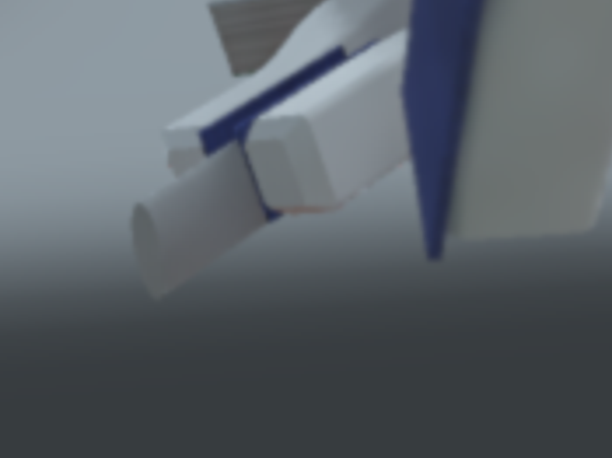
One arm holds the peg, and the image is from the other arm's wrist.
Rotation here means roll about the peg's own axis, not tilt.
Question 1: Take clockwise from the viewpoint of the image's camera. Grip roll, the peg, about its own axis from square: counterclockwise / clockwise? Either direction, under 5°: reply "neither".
clockwise

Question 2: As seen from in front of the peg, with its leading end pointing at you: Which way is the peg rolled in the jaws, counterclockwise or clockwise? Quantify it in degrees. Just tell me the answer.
clockwise, 15°

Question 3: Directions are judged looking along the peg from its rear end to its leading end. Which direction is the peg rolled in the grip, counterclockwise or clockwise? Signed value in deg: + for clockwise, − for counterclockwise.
-15

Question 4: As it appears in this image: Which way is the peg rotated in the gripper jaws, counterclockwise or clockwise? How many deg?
clockwise, 15°
